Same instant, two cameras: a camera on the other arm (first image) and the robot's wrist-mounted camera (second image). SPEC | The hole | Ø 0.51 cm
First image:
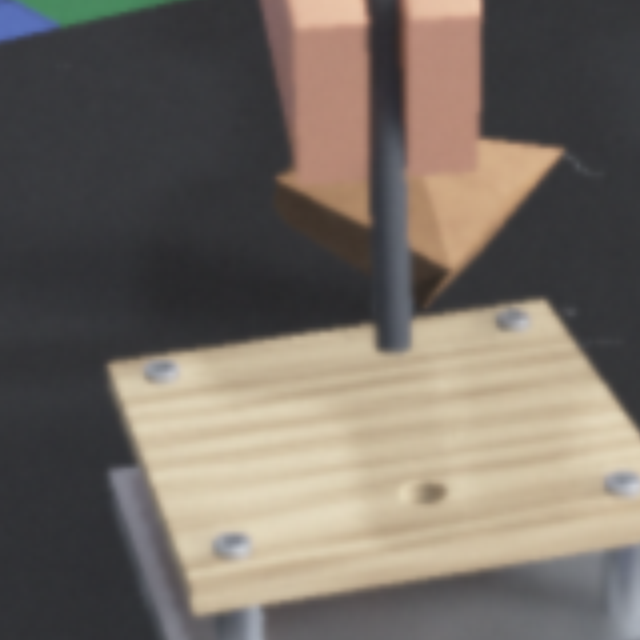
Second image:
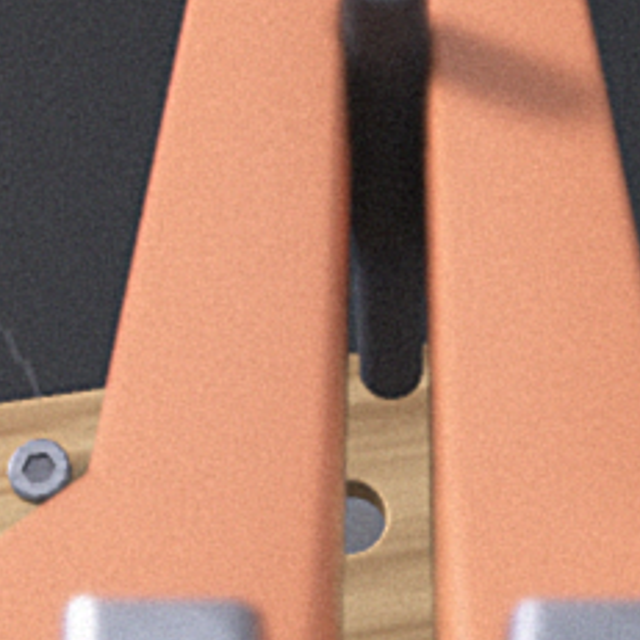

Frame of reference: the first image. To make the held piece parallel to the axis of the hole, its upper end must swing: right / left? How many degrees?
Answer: 0°
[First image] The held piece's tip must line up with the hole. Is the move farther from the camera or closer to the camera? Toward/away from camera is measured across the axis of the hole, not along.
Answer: farther
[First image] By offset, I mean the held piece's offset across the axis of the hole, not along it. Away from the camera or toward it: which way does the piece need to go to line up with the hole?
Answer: away
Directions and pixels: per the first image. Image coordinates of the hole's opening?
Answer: (423,492)
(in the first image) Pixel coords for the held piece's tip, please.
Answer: (393,346)
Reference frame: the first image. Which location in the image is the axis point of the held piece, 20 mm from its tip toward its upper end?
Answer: (386,170)
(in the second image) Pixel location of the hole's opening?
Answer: (350,516)
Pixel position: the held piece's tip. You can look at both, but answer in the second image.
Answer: (391,369)
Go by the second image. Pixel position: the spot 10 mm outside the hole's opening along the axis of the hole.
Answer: (348,466)
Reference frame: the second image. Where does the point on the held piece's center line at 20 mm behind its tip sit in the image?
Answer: (389,230)
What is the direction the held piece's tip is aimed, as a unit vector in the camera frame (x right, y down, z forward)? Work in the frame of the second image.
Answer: [0.01, 0.57, 0.82]
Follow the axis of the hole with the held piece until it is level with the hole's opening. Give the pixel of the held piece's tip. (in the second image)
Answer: (390,474)
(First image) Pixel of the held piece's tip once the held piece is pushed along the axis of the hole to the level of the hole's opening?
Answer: (401,507)
